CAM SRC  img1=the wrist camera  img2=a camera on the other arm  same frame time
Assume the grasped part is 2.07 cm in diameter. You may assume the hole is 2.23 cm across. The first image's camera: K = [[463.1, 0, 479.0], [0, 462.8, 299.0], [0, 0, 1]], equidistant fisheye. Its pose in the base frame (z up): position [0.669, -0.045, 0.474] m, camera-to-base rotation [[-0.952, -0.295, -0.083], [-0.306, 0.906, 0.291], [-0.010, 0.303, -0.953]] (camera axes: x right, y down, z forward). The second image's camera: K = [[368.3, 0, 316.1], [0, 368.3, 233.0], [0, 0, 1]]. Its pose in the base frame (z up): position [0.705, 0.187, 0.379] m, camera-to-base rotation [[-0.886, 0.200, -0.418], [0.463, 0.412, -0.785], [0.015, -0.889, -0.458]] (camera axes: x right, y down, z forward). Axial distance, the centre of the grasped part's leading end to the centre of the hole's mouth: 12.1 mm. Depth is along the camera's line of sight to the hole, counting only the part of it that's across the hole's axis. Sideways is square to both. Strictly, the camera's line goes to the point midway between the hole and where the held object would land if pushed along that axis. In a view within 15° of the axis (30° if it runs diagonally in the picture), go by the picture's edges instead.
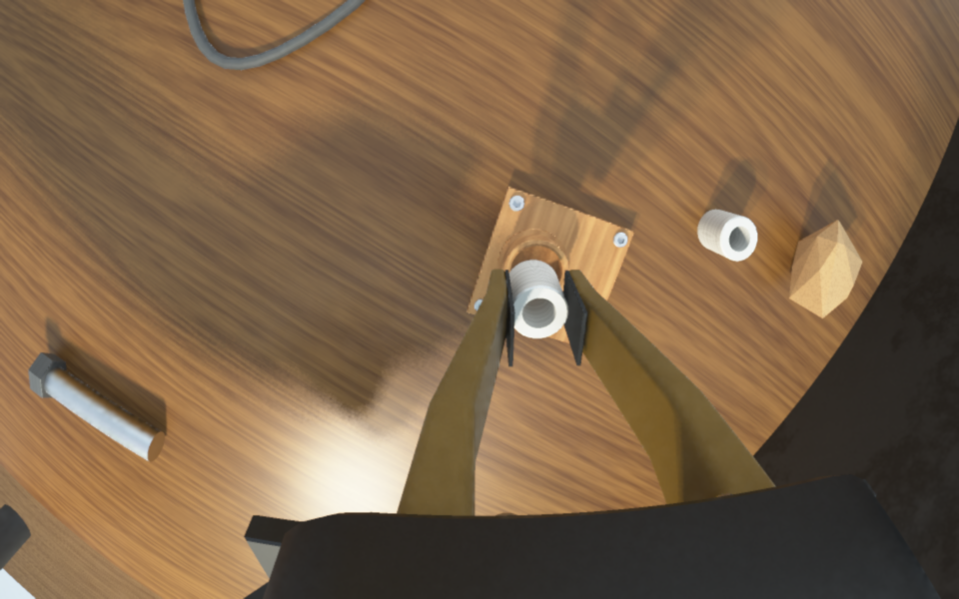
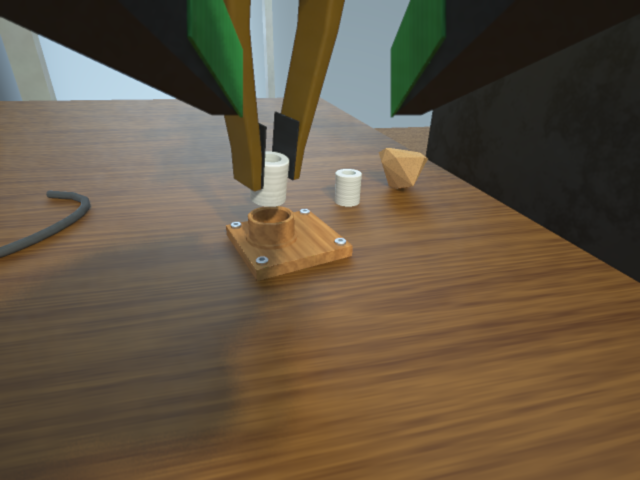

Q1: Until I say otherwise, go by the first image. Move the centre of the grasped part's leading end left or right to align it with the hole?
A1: right
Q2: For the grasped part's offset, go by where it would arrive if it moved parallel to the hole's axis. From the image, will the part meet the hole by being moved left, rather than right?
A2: No
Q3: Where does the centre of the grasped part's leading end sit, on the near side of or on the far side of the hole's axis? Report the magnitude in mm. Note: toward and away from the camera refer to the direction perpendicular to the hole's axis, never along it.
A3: 0.5 mm to the far side
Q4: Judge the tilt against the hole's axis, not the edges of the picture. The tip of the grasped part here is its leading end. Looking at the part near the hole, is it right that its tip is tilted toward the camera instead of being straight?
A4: Yes
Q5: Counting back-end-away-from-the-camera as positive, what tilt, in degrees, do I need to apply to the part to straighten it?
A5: -8 degrees
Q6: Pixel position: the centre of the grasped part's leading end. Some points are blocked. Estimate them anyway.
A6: (532, 284)
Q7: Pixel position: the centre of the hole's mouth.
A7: (536, 272)
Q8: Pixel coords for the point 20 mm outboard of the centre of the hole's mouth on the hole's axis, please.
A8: (542, 285)
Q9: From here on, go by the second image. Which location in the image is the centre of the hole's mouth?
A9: (271, 214)
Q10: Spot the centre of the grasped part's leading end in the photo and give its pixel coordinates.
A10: (268, 198)
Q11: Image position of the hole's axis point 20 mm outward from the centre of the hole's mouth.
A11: (269, 183)
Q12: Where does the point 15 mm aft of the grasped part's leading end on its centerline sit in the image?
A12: (269, 174)
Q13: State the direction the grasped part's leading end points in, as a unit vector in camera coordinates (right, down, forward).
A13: [-0.12, 0.84, 0.54]
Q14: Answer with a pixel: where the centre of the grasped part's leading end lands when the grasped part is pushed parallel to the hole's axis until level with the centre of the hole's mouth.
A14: (268, 216)
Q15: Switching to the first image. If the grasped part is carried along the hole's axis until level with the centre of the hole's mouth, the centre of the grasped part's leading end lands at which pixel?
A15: (529, 276)
